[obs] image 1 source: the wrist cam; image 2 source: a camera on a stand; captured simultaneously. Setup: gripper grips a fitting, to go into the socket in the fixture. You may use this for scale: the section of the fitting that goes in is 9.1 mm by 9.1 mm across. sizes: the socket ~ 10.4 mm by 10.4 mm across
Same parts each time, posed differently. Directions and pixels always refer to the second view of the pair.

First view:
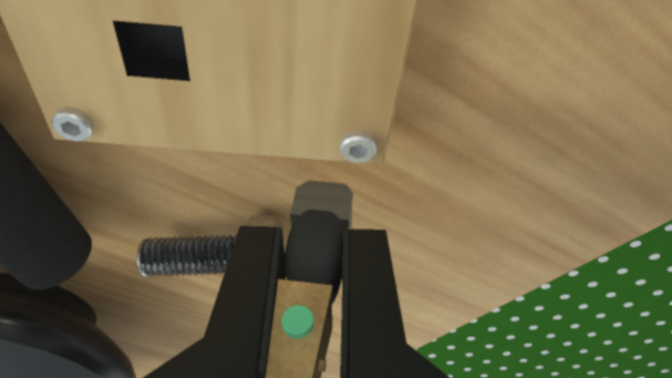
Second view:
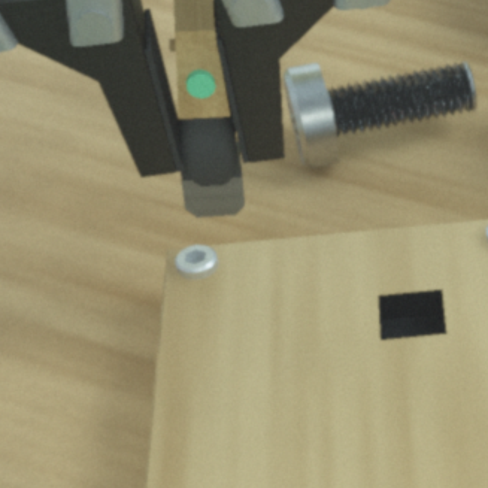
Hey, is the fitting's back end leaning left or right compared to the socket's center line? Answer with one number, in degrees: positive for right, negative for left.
+6
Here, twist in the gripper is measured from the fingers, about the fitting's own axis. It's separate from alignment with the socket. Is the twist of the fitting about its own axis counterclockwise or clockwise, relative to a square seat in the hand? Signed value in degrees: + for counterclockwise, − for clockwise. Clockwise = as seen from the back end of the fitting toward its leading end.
0
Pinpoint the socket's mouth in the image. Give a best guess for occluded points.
(411, 314)
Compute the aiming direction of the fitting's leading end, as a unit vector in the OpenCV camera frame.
[-0.09, 0.70, 0.71]

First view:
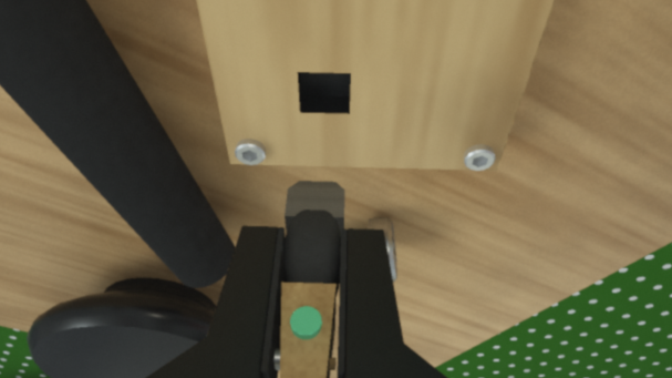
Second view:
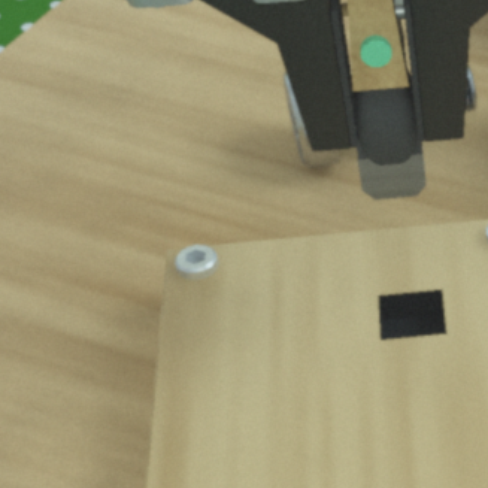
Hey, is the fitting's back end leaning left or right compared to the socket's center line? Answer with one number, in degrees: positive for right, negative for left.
0
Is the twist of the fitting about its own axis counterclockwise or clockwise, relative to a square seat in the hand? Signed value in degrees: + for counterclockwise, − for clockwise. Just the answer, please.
0
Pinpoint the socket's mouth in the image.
(411, 314)
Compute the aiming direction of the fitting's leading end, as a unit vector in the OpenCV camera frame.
[0.01, 0.68, 0.73]

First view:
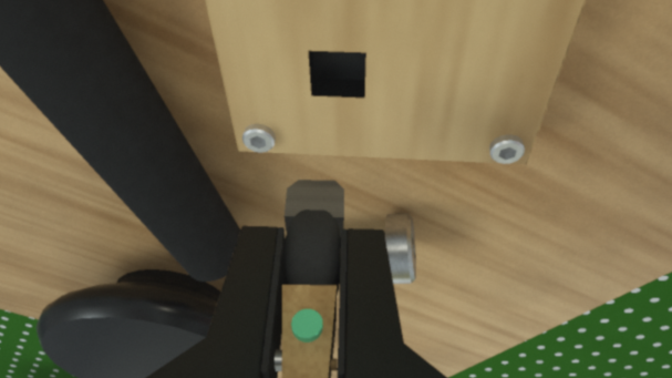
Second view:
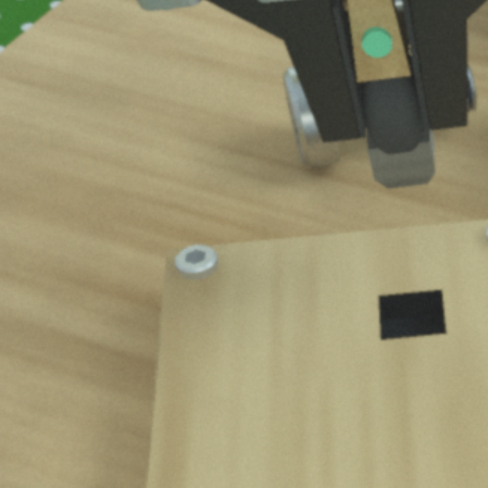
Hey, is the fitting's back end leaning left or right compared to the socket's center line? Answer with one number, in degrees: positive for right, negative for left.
-4
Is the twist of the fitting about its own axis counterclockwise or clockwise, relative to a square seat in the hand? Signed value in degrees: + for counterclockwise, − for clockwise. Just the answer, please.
0
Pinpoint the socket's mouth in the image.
(411, 314)
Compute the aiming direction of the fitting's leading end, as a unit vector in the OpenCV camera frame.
[0.07, 0.70, 0.71]

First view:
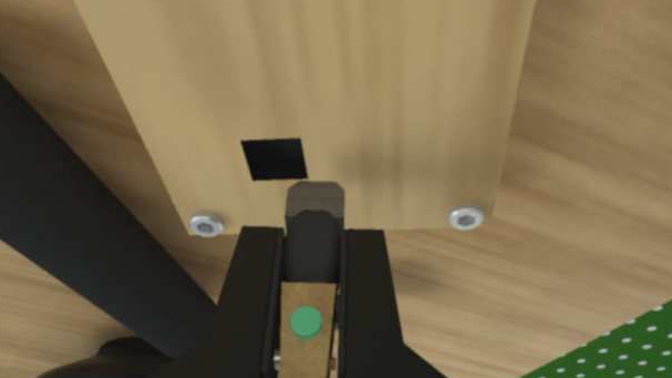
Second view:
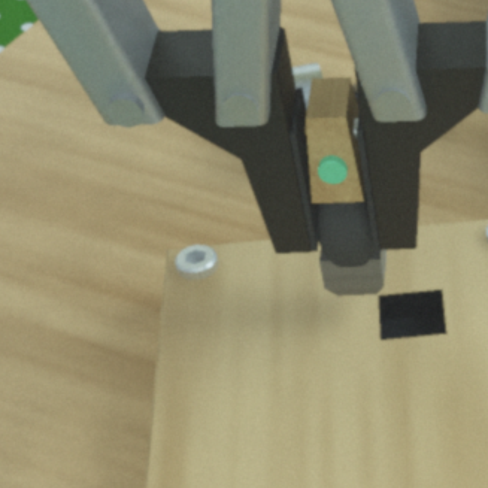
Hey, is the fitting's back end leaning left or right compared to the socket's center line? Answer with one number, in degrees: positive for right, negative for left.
0
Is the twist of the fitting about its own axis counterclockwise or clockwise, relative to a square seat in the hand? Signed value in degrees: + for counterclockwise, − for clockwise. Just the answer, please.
0
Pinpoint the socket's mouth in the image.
(411, 314)
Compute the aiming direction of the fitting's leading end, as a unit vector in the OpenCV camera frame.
[0.01, 0.68, 0.73]

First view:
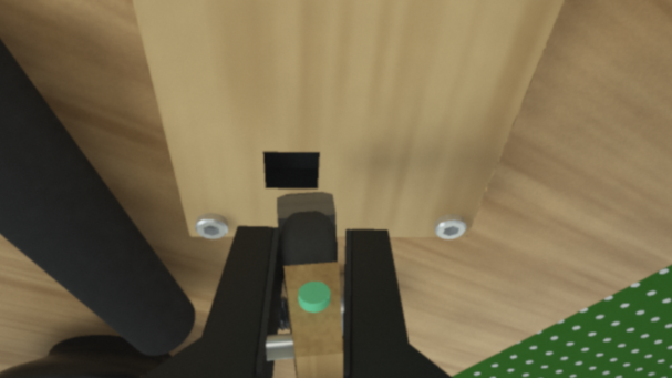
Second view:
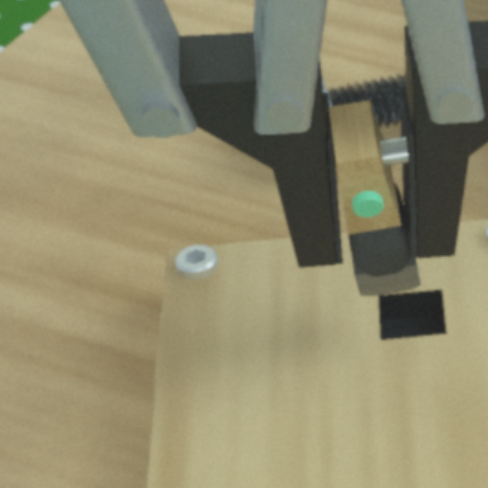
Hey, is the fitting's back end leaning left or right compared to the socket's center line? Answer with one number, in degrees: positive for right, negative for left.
-3
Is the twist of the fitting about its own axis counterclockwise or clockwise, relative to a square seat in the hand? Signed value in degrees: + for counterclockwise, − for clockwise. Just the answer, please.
+1
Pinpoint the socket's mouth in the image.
(411, 314)
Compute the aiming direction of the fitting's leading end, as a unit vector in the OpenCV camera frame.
[0.02, 0.48, 0.88]

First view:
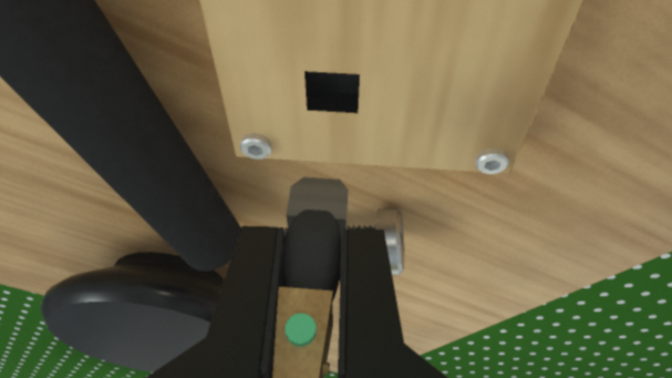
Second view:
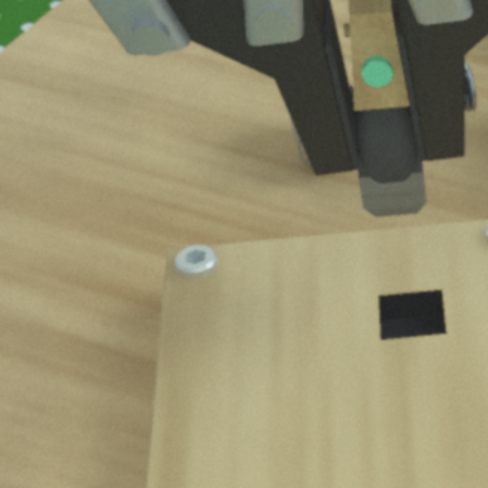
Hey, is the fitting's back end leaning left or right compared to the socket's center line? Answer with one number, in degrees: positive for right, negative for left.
0
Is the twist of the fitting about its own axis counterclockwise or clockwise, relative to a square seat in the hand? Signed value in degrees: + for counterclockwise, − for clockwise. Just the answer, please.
0
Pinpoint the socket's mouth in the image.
(411, 314)
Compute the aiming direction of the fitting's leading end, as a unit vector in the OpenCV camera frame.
[0.01, 0.69, 0.72]
